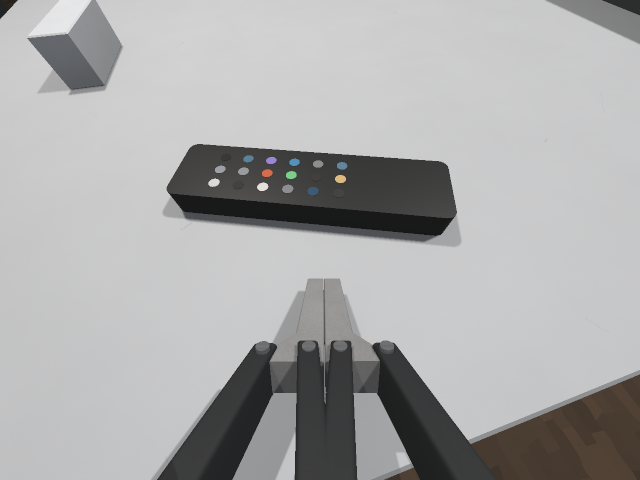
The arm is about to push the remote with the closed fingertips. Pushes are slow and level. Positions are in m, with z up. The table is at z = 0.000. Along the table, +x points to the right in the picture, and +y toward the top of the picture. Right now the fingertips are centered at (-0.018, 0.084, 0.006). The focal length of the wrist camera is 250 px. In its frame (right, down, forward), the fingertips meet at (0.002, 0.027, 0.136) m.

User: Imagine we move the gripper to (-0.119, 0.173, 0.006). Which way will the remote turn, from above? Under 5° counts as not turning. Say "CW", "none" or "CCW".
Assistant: CW
